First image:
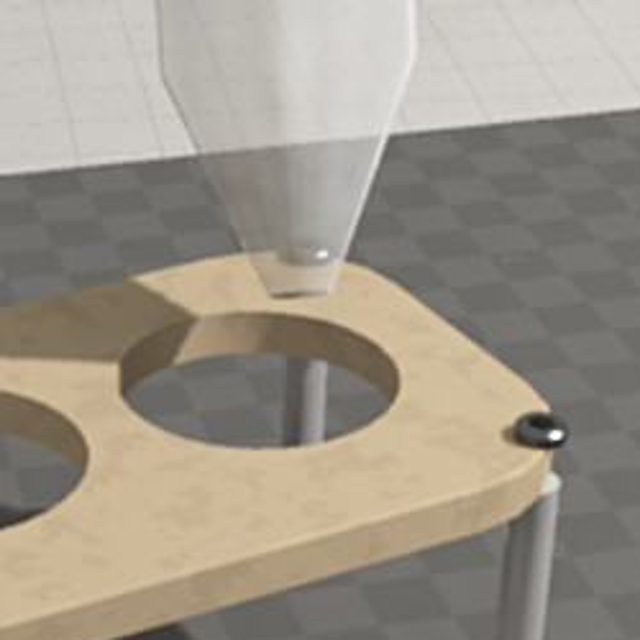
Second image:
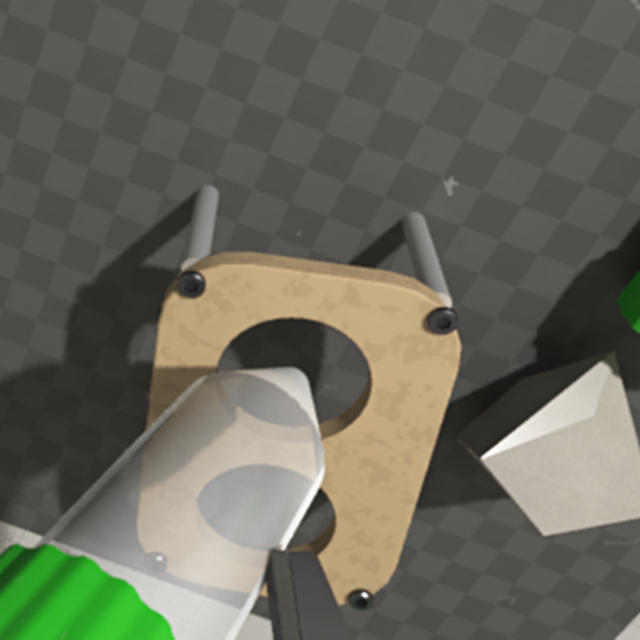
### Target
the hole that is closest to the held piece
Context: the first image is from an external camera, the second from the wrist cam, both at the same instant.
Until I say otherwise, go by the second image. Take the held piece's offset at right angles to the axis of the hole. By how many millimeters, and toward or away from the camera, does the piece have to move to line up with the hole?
5.6 mm away from the camera.
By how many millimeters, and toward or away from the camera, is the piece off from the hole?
5.6 mm toward the camera.
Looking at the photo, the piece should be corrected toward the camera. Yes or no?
No
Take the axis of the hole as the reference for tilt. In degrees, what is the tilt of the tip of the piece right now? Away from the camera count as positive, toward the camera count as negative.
+9°
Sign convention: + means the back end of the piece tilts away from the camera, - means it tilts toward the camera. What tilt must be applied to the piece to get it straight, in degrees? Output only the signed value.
+9
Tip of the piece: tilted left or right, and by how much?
Right by 19°
